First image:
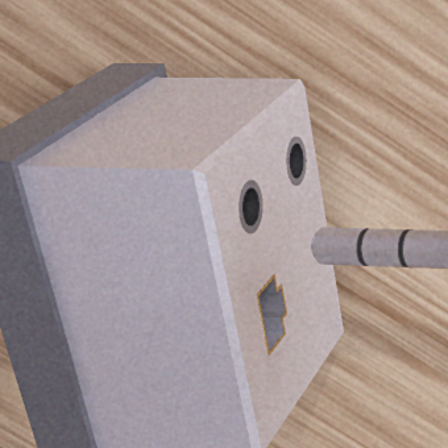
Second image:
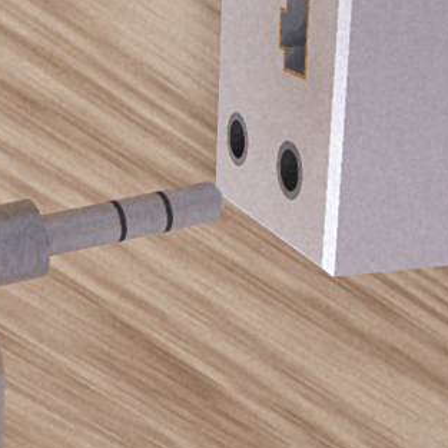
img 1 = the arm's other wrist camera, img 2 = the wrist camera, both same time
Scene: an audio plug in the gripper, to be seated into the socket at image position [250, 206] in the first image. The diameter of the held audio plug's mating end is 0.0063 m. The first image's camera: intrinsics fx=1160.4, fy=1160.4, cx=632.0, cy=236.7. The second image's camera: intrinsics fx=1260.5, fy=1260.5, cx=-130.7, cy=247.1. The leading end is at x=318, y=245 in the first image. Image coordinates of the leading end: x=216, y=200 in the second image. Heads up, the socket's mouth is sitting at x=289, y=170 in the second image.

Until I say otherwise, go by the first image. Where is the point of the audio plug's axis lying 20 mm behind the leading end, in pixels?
x=425, y=249
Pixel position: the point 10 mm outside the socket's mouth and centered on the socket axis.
x=303, y=208
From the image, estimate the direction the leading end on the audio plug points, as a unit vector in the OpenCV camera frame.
[-0.96, -0.03, 0.27]
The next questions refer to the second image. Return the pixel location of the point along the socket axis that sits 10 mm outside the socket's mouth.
x=231, y=175
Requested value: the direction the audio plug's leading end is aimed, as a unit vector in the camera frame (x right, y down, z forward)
[0.96, -0.20, 0.20]
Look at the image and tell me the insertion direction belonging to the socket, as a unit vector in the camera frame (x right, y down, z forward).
[0.99, -0.09, 0.09]
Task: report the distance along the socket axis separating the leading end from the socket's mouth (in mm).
17.8 mm
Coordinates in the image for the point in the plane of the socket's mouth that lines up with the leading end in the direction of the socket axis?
x=327, y=190
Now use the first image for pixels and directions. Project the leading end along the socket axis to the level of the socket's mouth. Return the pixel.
x=218, y=242
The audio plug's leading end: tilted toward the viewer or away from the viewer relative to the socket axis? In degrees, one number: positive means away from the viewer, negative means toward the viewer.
8.7
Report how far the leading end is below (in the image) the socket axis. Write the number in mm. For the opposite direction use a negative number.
6.5
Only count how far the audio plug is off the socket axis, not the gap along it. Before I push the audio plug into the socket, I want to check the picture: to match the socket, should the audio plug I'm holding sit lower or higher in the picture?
higher
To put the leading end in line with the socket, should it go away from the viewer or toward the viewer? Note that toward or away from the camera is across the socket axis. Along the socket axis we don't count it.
Away
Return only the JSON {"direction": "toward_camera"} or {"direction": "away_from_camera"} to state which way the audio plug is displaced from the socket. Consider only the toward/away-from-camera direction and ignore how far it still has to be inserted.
{"direction": "toward_camera"}
